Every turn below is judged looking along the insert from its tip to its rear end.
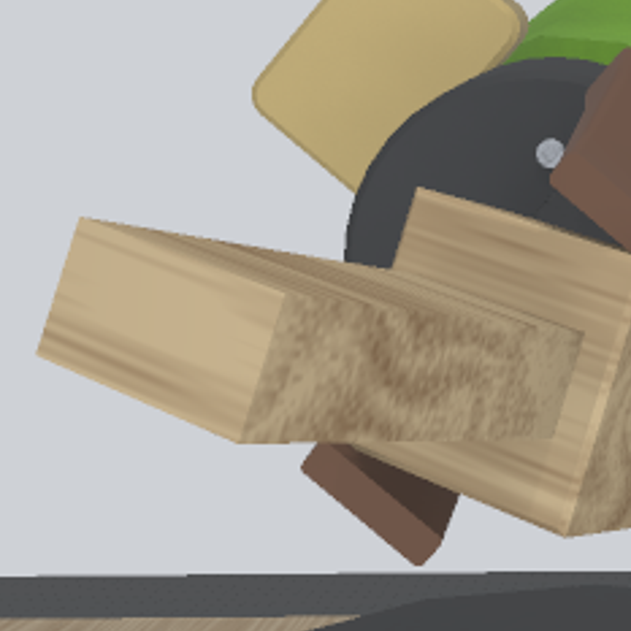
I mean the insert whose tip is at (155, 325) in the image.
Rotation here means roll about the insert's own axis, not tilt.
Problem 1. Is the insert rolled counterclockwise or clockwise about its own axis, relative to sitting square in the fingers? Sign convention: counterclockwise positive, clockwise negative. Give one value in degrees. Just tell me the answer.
+25
